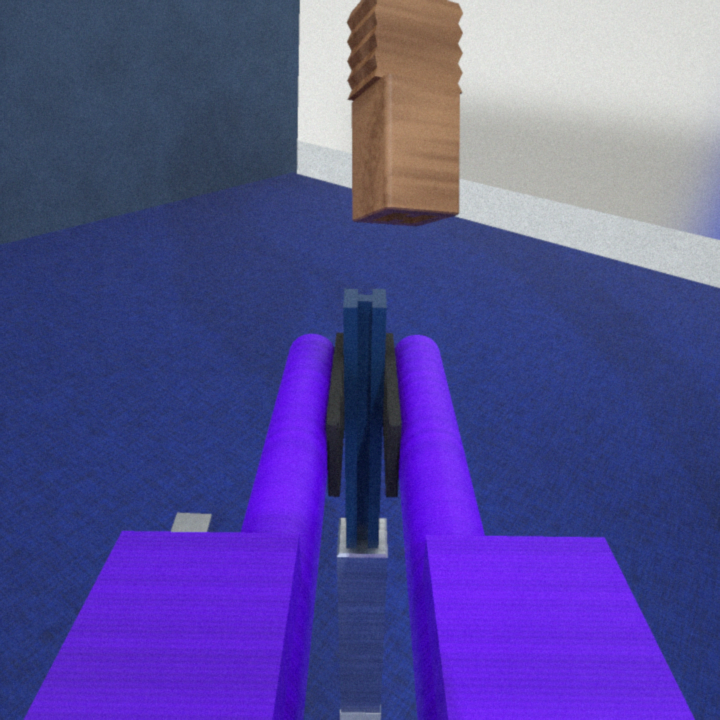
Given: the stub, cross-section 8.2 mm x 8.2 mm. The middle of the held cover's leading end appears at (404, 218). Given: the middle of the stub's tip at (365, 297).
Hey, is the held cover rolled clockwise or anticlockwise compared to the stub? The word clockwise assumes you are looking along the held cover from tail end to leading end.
anticlockwise
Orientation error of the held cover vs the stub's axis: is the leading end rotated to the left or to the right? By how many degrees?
2° right
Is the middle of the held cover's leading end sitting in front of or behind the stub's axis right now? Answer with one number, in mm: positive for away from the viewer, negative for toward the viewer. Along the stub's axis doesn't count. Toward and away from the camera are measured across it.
0
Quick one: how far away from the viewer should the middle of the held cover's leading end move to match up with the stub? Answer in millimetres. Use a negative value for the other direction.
0
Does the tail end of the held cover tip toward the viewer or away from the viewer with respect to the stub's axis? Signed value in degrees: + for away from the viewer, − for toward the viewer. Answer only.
28
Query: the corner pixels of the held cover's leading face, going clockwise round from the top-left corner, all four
(350, 222), (387, 208), (461, 214), (418, 226)
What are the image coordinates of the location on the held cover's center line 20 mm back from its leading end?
(404, 102)
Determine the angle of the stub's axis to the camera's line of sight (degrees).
64
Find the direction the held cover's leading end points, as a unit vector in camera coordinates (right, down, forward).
[0.01, 1.00, 0.08]
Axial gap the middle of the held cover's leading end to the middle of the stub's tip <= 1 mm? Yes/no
no
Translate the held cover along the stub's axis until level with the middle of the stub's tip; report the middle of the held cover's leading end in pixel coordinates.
(400, 297)
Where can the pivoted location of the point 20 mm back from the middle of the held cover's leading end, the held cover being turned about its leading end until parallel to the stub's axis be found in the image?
(410, 95)
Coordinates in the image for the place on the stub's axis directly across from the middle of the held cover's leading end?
(365, 218)
